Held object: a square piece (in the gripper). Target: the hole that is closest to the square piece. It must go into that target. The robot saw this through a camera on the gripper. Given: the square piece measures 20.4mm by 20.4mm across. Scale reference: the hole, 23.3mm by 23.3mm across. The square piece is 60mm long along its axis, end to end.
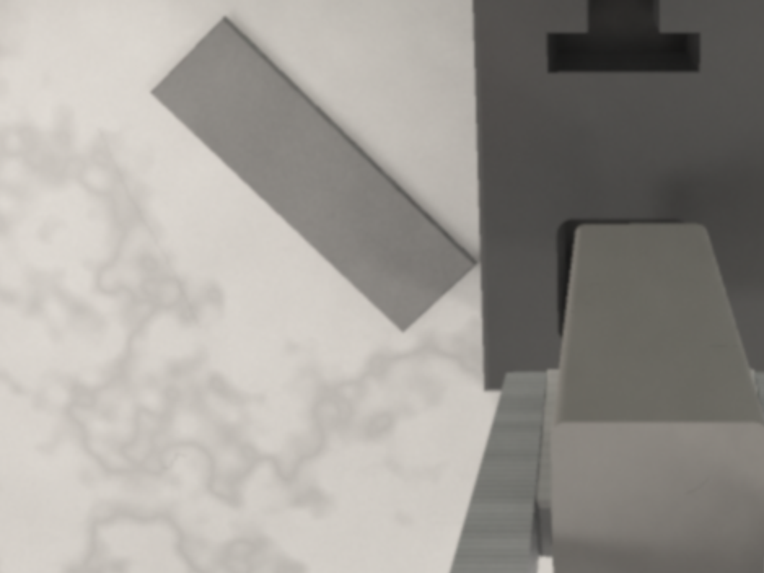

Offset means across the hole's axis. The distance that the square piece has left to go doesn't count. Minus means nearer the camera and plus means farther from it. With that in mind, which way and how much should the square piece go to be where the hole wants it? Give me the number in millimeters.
+5 mm
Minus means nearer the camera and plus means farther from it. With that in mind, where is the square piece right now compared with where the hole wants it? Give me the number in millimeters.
-5 mm
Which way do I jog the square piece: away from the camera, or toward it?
away
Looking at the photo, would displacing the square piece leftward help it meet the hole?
Yes
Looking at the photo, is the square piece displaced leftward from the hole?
No
